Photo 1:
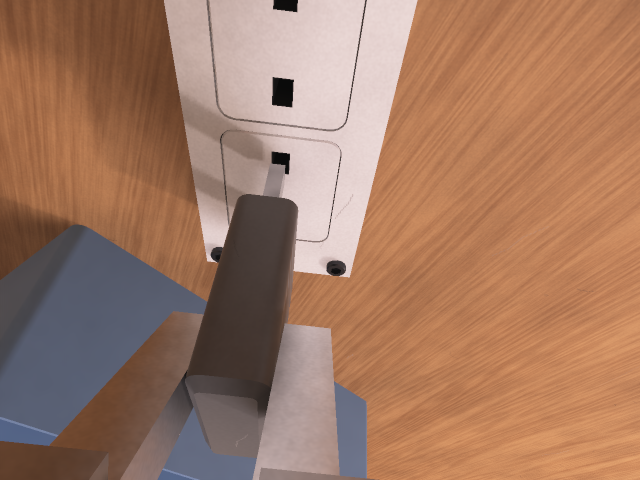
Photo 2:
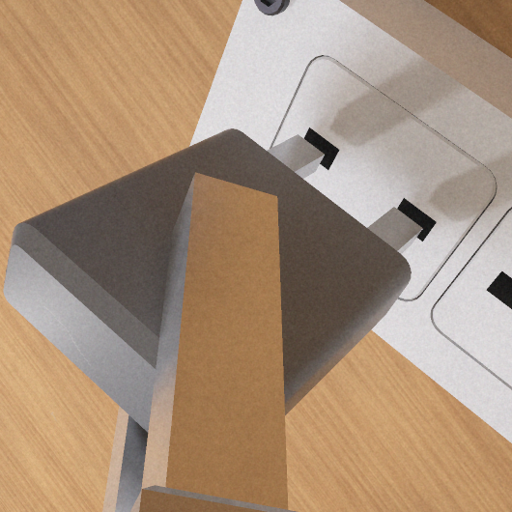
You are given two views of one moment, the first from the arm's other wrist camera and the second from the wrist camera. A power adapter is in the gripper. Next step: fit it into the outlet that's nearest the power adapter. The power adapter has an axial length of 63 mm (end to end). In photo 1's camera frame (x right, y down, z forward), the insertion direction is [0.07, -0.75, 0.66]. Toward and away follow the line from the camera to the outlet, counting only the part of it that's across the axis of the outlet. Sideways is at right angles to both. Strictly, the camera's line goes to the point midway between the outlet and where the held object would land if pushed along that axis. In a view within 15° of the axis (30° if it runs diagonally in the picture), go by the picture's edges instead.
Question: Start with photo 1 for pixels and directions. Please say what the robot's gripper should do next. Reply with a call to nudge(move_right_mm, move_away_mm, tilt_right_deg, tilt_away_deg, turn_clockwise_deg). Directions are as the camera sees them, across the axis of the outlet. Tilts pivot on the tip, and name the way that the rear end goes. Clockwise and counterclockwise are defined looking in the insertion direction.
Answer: nudge(0.2, -0.4, 0, 0, 0)

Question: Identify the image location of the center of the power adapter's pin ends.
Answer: x=277, y=202

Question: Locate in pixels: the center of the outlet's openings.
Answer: x=279, y=192

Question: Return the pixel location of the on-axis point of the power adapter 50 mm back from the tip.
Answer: x=244, y=365

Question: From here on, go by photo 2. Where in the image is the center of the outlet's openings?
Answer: x=365, y=183

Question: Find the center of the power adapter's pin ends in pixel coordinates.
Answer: x=355, y=187

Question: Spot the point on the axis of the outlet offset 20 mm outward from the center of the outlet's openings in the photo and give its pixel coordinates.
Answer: x=308, y=222

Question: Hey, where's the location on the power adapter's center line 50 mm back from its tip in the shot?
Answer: x=176, y=310

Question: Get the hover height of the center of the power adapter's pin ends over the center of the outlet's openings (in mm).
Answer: 3.5 mm

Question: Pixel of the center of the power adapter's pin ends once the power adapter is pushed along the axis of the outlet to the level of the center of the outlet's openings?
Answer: x=364, y=181

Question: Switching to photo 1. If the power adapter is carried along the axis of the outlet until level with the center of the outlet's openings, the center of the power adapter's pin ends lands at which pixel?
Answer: x=278, y=193

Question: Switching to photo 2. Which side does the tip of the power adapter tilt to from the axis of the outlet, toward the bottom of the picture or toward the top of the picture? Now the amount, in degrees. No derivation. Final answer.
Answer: 0°
